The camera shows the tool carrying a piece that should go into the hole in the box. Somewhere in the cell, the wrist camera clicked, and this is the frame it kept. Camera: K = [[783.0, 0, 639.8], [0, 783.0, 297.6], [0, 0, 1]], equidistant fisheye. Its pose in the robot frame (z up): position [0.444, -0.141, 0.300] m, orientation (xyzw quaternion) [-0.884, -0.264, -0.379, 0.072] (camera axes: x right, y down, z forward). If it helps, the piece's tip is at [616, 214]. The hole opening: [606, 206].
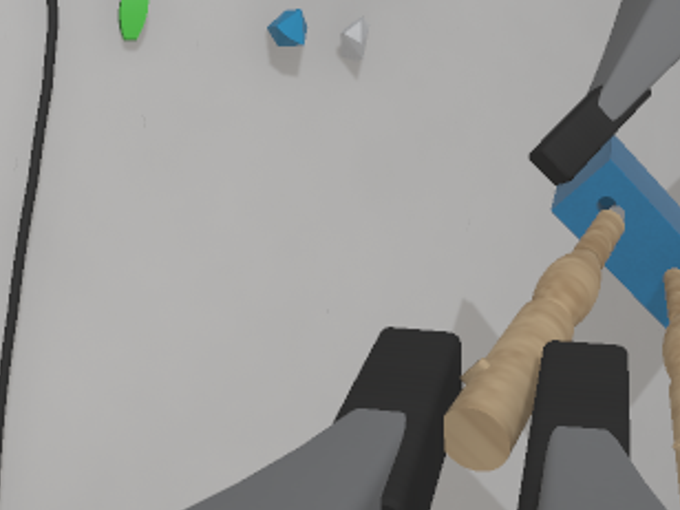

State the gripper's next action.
Swing the piece's tail end 11° to the right, pivoting on its leading end. Move the piece 2 mm to the left and 3 mm further from the camera. Then guide it straight in.
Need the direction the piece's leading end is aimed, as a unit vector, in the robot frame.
[0.46, 0.71, -0.54]
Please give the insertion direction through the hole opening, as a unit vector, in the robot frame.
[0.32, 0.66, -0.68]
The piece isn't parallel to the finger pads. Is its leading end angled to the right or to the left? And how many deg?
11° right
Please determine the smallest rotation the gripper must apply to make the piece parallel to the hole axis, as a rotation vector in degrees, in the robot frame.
[-7, 8, 4]
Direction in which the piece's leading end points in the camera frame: [0.17, -0.40, 0.90]
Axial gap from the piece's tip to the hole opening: 12 mm
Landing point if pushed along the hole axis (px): [616, 195]
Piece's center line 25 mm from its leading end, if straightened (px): [616, 263]
